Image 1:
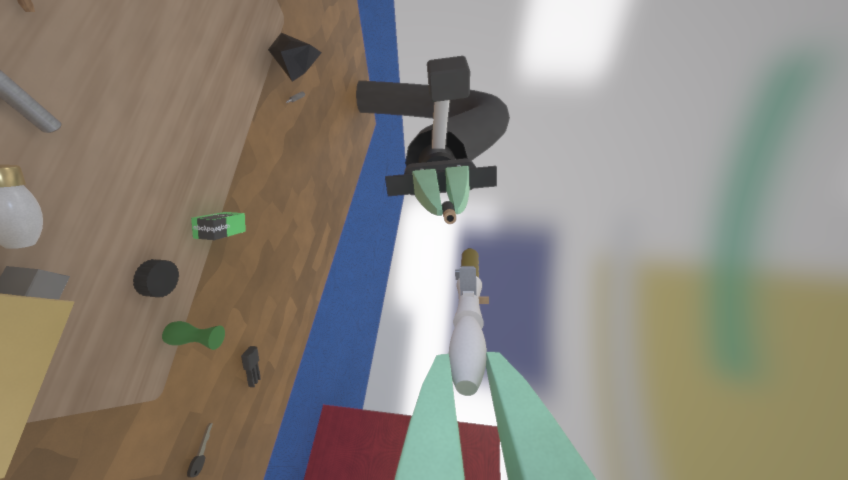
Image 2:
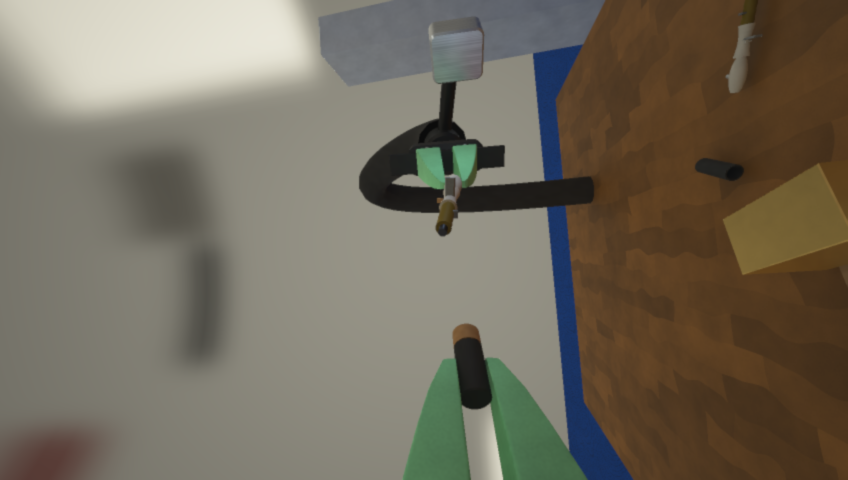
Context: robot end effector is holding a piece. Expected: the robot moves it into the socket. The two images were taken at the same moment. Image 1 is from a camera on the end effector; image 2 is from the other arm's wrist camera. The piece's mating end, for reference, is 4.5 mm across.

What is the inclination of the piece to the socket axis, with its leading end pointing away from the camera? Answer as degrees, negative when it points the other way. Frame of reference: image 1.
3
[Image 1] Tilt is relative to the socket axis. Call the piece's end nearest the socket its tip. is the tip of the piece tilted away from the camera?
yes
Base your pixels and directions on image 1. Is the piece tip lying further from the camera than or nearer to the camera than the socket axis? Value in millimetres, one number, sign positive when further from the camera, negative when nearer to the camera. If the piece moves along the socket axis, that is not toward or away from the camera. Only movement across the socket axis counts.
-5.3
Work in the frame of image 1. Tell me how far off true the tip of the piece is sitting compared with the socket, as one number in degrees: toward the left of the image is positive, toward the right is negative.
-9°
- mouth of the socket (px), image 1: (450, 218)
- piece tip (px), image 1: (470, 251)
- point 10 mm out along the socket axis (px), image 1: (451, 224)
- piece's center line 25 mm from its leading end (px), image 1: (469, 278)
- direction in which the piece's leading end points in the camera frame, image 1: [0.14, -0.42, 0.90]
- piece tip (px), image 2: (442, 232)
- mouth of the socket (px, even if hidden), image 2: (465, 333)
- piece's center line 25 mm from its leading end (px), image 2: (447, 211)
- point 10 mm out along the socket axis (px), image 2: (462, 313)
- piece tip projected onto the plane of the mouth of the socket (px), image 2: (451, 319)
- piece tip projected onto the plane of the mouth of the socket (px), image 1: (456, 208)
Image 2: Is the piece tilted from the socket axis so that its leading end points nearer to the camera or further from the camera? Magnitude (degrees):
0°
